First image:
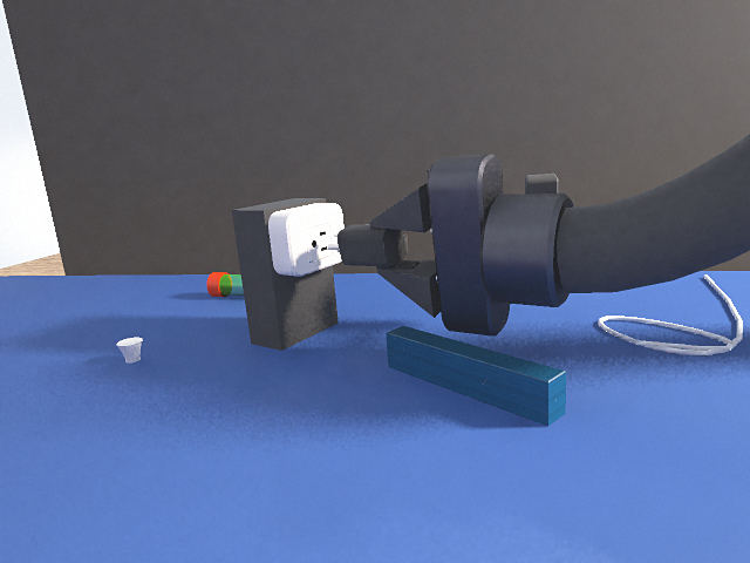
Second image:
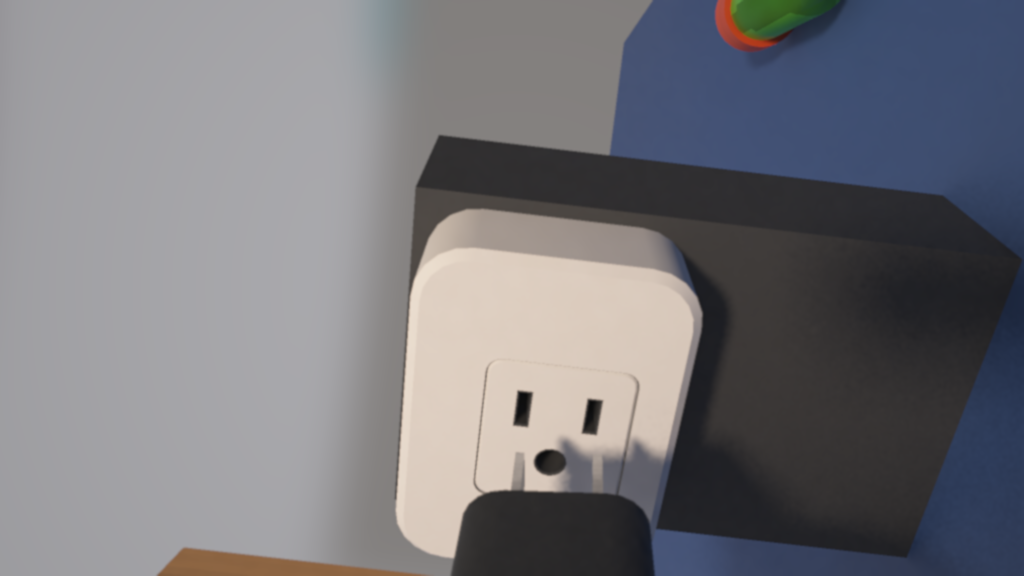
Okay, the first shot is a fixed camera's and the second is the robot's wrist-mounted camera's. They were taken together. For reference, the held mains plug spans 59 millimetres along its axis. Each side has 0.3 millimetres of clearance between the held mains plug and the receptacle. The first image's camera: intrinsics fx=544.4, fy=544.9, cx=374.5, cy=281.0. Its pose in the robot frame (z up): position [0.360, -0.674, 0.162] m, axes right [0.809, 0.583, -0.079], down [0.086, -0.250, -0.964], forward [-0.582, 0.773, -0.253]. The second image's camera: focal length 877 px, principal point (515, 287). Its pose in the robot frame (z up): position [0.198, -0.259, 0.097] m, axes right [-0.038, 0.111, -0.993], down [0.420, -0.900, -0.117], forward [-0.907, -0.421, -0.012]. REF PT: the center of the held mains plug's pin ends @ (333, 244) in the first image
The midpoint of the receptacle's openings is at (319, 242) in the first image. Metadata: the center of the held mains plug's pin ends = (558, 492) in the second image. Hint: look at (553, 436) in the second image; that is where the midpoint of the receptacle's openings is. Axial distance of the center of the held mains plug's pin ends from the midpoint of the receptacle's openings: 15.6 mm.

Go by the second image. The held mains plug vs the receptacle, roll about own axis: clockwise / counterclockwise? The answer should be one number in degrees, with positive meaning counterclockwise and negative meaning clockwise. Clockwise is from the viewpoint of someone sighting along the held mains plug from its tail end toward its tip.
+7.4

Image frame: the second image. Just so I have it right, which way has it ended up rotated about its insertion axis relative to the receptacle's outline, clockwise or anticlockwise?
Anticlockwise

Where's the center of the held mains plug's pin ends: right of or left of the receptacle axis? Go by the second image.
right

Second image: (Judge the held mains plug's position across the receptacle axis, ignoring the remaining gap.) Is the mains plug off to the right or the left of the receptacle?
It's off to the right.

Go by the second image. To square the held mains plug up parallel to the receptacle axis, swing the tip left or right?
left

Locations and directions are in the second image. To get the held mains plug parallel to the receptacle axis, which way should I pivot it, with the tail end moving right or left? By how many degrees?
right, 2.1°

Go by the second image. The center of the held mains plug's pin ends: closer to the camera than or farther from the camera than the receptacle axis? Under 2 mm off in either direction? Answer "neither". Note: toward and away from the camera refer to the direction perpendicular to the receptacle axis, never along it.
neither

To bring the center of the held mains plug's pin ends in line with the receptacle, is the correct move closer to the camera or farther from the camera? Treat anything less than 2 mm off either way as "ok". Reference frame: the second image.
ok
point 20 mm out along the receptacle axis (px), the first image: (338, 243)
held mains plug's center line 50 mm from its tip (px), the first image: (384, 245)
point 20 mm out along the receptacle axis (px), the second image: (554, 506)
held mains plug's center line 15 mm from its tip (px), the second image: (555, 554)
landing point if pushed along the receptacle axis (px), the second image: (558, 439)
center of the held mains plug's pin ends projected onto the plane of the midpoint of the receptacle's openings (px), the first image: (318, 243)

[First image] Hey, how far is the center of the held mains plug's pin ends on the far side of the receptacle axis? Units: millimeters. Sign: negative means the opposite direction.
-0.4

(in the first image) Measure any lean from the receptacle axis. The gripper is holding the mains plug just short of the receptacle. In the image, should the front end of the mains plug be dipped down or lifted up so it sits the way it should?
up

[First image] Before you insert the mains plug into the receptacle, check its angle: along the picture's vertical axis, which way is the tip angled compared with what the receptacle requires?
Down
